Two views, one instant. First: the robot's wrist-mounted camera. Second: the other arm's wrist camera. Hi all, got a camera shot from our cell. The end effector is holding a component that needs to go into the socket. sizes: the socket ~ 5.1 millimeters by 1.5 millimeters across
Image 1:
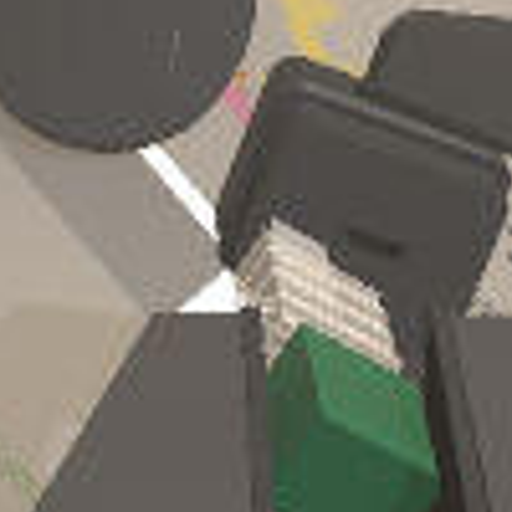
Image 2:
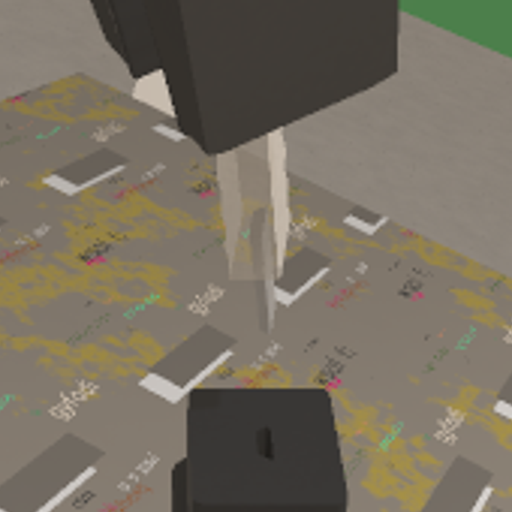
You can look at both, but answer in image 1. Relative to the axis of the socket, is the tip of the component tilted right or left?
left
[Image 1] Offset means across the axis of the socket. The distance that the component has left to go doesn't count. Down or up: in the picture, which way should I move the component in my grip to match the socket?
down
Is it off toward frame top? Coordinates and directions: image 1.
Yes
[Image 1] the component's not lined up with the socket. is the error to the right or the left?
to the left
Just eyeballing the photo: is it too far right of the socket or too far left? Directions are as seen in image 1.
It's too far left.
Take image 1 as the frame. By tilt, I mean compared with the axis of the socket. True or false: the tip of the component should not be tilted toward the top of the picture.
True
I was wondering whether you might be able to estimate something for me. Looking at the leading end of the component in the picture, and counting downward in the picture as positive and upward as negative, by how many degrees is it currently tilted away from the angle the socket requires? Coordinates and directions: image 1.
-9°
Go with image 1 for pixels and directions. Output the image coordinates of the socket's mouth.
(373,244)
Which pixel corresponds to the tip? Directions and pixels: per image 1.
(294,238)
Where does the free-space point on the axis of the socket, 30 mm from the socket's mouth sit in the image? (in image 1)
(407,356)
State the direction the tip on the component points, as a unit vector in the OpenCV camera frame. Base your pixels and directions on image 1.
[-0.05, -0.37, 0.93]
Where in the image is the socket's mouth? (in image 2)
(264,442)
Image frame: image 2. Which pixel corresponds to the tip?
(267,319)
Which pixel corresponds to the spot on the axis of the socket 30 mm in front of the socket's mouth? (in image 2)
(282,164)
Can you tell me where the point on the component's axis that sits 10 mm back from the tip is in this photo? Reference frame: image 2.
(259,236)
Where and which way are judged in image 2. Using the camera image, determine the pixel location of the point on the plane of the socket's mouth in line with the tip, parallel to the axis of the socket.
(262,398)
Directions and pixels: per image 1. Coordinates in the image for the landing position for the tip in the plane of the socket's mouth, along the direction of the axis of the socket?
(288,208)
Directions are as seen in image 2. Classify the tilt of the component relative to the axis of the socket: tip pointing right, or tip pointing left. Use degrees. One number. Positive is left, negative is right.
-7
